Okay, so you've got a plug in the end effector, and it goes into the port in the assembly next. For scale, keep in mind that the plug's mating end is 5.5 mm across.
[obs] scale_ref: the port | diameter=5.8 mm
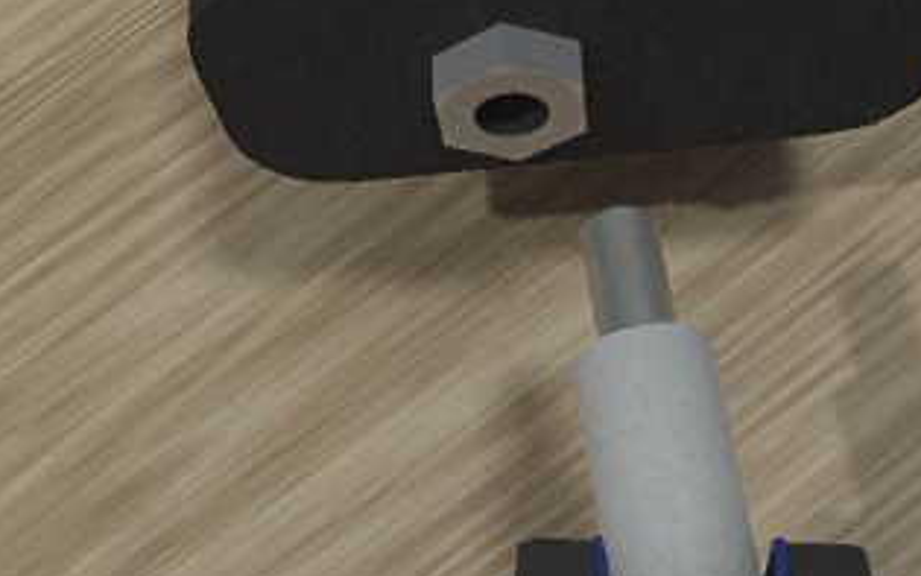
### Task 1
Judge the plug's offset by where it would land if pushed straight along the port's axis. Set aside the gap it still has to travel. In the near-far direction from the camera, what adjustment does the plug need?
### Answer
Move it farther from the camera.

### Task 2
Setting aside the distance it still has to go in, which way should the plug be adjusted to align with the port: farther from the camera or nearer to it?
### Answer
Farther

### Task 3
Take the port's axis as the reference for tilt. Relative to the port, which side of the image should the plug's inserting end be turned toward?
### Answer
Right

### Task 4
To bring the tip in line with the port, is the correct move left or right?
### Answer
Left

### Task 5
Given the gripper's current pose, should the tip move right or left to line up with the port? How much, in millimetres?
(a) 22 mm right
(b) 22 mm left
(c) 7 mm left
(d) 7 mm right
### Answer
c

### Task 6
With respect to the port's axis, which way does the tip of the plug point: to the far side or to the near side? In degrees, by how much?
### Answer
0 degrees
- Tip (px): (615, 218)
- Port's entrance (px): (511, 114)
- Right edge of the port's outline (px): (549, 111)
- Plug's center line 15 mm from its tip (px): (652, 409)
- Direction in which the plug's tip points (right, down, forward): [-0.12, -0.92, 0.37]
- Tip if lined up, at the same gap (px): (518, 238)
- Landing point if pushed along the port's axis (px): (605, 93)
